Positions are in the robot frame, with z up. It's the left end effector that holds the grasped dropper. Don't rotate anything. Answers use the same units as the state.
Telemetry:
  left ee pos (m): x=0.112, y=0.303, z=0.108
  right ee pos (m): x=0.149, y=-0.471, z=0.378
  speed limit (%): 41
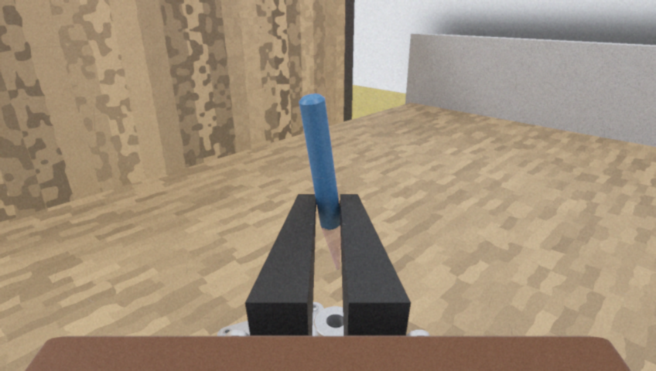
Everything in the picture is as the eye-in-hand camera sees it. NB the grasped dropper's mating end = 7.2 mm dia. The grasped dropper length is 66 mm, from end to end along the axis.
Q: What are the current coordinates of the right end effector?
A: x=0.149, y=-0.471, z=0.378
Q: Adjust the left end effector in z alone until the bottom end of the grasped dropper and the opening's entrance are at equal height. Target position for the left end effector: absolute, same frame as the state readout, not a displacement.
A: x=0.112, y=0.303, z=0.082
